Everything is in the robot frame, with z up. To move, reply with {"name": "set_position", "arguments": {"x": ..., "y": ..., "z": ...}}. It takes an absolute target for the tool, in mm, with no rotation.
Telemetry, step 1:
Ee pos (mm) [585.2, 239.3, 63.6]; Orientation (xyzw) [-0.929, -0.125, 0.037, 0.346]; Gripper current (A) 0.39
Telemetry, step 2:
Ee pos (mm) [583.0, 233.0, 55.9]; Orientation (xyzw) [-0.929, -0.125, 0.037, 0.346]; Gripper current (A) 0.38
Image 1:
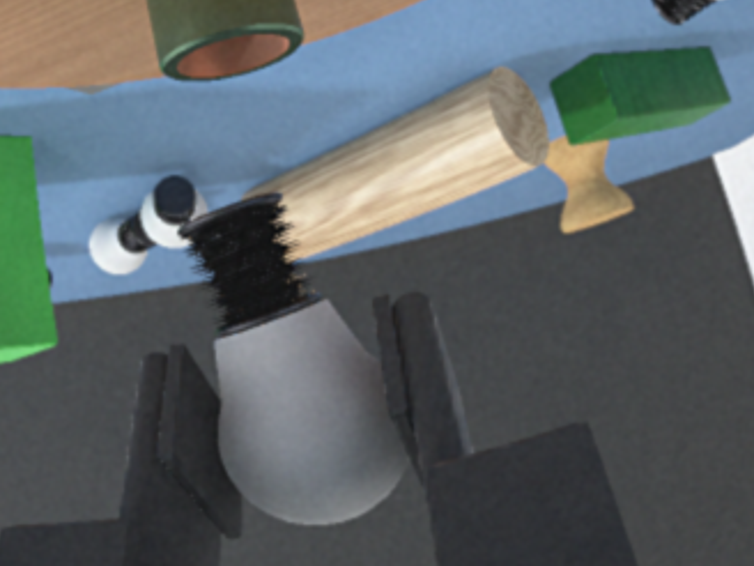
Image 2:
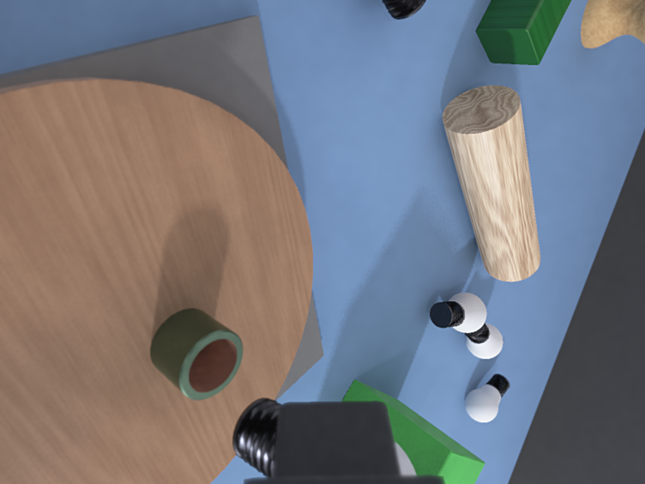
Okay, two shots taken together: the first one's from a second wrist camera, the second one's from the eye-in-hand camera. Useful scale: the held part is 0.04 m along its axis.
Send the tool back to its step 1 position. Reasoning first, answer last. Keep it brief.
Now at [583.0, 233.0, 55.9]
Move by [2.2, 6.3, 7.7]
x: 583.0 + 2.2 = 585.2
y: 233.0 + 6.3 = 239.3
z: 55.9 + 7.7 = 63.6
=> {"name": "set_position", "arguments": {"x": 585.2, "y": 239.3, "z": 63.6}}
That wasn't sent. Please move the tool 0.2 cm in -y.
{"name": "set_position", "arguments": {"x": 583.0, "y": 231.0, "z": 55.9}}
